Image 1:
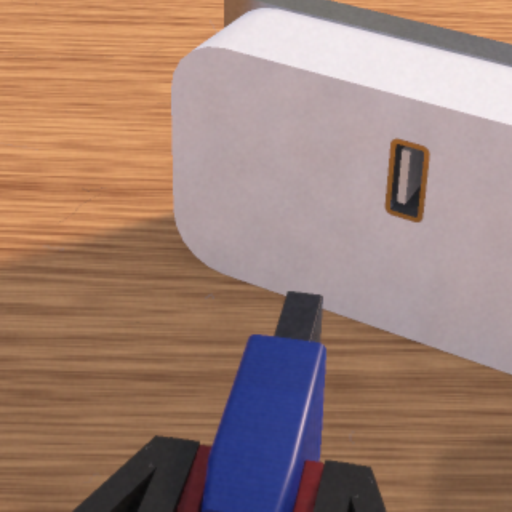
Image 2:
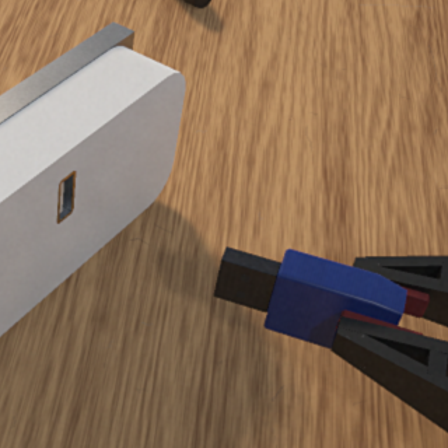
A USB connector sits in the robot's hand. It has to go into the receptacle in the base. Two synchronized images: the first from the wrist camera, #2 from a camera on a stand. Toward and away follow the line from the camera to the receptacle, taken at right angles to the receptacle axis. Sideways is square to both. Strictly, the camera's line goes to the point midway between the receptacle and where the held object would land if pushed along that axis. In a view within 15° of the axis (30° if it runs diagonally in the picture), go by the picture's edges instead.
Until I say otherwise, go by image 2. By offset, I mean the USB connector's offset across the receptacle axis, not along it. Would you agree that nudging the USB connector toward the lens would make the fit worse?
No

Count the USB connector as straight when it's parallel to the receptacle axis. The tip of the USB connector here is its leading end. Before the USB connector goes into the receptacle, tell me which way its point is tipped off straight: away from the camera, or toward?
Toward

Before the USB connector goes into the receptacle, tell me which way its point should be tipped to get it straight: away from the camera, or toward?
Away

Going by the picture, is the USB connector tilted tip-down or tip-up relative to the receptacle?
tip-down

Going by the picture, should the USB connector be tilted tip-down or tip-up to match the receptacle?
tip-up

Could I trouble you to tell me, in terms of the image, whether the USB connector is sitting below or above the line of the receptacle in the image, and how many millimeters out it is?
Above, 2.7 mm

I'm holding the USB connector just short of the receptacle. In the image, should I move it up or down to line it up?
down

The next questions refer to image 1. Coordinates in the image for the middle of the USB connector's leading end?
(303, 330)

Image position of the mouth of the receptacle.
(407, 181)

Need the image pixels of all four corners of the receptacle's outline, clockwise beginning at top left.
(396, 143), (424, 151), (417, 218), (390, 209)

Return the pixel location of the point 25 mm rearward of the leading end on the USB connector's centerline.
(263, 477)

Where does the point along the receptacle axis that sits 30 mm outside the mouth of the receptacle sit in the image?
(320, 284)

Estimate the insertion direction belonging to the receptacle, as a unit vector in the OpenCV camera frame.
[0.43, -0.43, 0.79]

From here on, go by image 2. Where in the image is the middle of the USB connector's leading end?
(219, 271)

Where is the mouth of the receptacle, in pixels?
(66, 197)

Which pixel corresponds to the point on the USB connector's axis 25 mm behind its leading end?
(336, 307)

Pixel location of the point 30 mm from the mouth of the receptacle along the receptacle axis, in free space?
(171, 258)

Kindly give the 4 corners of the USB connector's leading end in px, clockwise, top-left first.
(226, 245), (218, 283), (212, 297), (220, 259)

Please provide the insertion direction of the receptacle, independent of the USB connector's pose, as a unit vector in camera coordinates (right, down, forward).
[-0.76, -0.46, 0.47]

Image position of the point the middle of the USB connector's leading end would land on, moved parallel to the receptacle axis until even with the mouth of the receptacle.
(73, 188)

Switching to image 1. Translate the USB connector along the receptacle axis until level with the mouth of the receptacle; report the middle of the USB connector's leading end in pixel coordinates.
(424, 180)
